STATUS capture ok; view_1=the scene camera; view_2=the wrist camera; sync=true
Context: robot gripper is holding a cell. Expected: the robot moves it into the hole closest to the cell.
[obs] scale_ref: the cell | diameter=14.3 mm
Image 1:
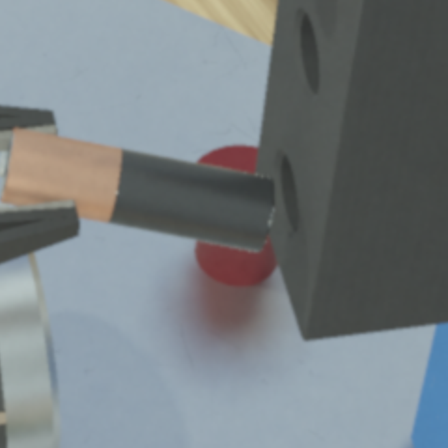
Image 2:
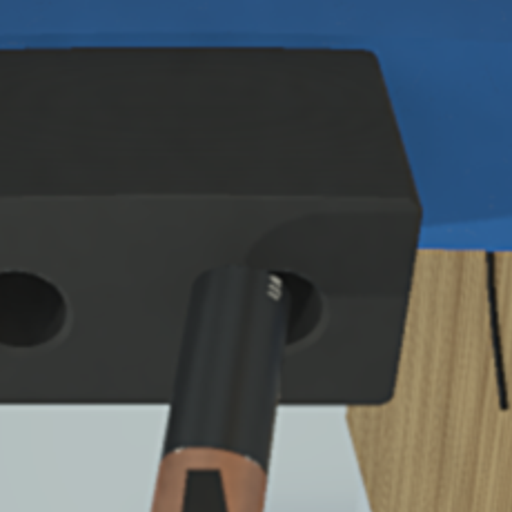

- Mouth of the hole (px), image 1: (286, 193)
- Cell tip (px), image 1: (266, 214)
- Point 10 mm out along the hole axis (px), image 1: (235, 199)
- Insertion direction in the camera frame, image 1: [0.99, -0.10, 0.11]
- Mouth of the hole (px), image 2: (274, 314)
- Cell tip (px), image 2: (241, 294)
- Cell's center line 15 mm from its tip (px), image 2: (227, 382)
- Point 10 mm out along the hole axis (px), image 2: (277, 357)
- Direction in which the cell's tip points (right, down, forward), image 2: [0.15, -0.86, 0.49]
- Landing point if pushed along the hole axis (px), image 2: (239, 266)
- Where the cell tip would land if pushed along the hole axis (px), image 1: (300, 210)
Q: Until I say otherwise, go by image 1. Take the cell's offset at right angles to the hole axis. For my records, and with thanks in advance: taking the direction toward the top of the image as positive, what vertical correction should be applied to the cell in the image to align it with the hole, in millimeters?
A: +3.6 mm
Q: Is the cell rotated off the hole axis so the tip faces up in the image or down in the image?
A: Down
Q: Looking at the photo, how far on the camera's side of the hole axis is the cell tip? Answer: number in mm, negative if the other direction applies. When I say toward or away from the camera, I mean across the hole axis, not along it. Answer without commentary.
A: 9.9
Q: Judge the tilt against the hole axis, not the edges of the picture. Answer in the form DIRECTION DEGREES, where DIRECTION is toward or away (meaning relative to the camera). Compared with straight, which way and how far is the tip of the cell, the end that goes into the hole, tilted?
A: toward 3
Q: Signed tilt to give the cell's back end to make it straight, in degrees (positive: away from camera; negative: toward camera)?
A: -3°
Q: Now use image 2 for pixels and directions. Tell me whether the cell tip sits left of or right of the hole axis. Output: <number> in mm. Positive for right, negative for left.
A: -4.6
